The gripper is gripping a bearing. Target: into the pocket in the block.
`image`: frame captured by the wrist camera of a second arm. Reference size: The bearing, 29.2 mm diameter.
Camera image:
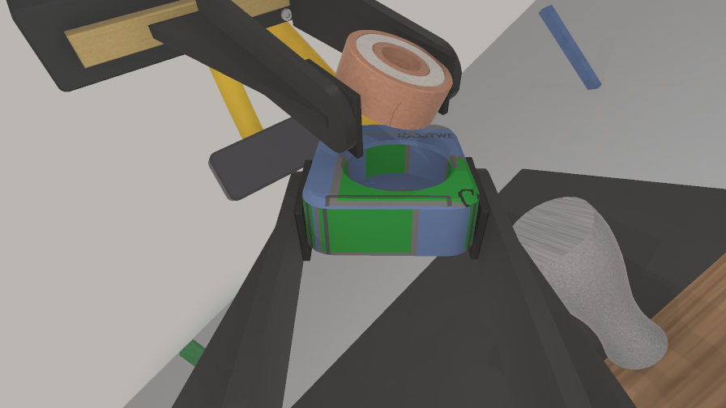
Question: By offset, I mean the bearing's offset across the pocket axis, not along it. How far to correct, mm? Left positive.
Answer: -3.8 mm

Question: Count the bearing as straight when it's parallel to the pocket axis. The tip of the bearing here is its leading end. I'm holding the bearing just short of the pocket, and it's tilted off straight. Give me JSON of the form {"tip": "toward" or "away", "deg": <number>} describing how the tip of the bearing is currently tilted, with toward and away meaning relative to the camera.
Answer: {"tip": "away", "deg": 10}

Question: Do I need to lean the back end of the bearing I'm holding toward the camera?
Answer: No.

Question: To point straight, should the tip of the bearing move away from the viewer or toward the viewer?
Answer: toward

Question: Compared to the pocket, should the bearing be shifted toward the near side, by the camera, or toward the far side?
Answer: Toward the near side, 7.1 mm.

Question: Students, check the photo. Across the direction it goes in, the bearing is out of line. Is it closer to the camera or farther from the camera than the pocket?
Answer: Farther

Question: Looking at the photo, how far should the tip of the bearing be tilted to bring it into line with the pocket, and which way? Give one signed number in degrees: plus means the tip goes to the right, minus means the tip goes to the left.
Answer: 22°
